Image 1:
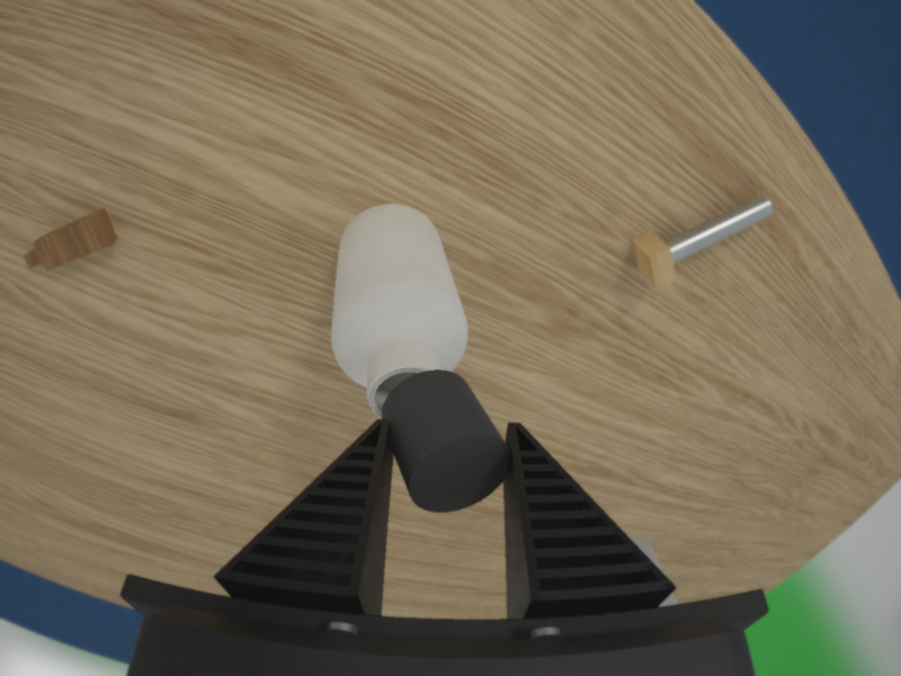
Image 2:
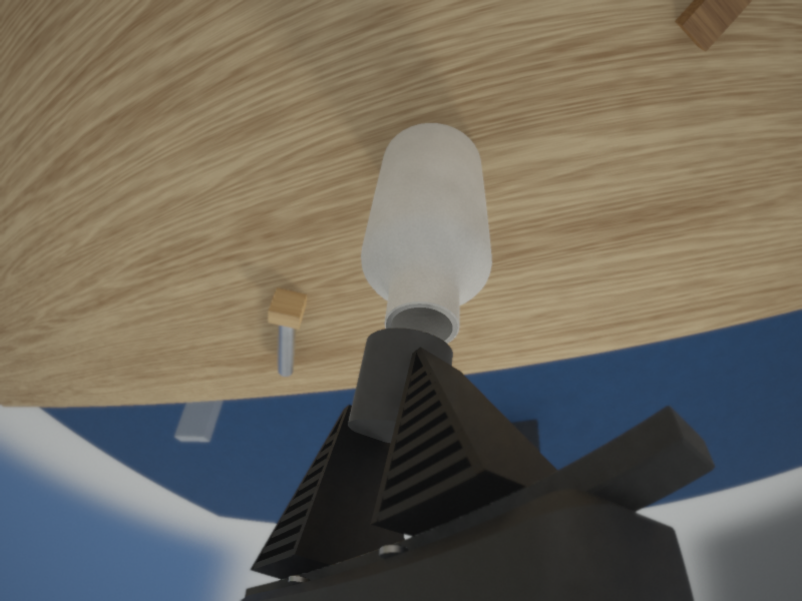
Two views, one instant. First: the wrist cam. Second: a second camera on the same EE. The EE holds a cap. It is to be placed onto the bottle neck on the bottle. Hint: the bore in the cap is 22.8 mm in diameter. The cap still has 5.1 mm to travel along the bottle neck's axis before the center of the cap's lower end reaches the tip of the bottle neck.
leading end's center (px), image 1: (427, 408)
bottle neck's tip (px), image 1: (407, 397)
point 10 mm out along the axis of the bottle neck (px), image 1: (410, 422)
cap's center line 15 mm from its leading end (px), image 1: (445, 445)
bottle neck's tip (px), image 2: (421, 327)
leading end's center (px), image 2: (409, 348)
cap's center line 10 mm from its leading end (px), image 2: (404, 379)
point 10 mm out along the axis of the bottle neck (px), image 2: (419, 355)
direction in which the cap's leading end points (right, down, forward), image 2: [0.16, -0.84, 0.51]
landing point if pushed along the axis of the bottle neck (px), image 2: (410, 335)
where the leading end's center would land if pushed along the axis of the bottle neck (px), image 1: (424, 395)

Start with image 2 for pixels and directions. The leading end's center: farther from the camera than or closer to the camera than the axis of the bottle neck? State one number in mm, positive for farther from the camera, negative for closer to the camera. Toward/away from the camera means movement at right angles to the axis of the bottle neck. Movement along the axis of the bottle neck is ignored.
+4

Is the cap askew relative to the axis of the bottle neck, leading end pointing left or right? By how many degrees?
4° right

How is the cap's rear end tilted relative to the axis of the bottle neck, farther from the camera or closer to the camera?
farther

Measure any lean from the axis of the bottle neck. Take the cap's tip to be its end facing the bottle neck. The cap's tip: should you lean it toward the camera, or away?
away
